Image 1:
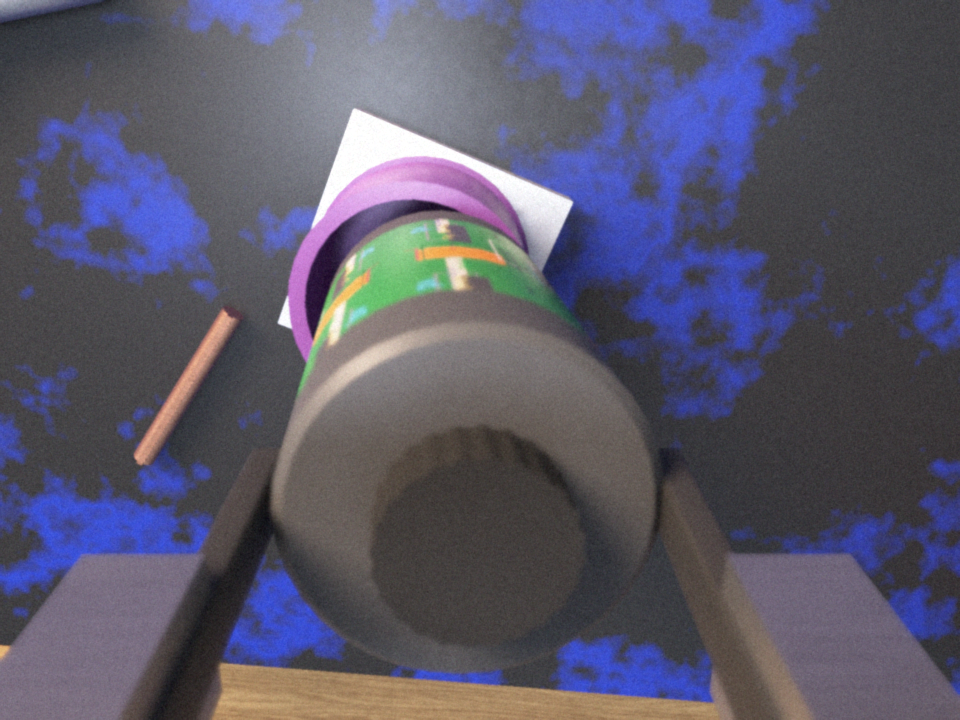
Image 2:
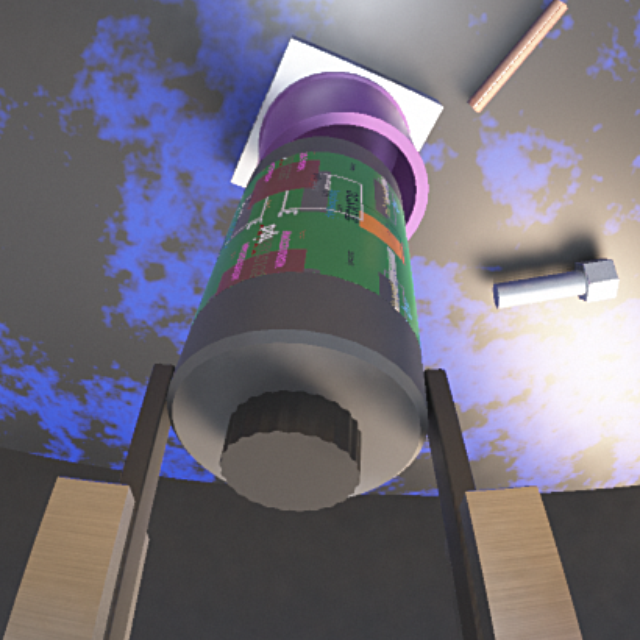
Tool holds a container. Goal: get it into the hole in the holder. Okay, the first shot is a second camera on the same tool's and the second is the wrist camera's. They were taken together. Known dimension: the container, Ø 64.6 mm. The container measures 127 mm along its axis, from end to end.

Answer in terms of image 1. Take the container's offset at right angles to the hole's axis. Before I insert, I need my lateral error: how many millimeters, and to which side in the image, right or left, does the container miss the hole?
8.3 mm, right
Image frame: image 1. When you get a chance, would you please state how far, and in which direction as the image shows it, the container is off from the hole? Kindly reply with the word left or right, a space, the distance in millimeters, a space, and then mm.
right 8.3 mm
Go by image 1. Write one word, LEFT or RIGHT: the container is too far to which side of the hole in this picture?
RIGHT
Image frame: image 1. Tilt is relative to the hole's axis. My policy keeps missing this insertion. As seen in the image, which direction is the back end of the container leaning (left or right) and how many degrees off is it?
Right, 4.5 degrees
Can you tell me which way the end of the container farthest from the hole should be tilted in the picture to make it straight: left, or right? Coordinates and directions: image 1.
Left
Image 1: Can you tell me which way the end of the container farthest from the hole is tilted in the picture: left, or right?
Right
